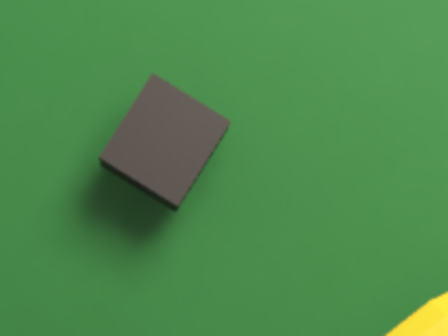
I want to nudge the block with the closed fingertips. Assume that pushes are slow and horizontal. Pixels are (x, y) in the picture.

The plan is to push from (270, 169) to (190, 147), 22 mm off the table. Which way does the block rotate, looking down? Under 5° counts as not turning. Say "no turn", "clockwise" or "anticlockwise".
no turn
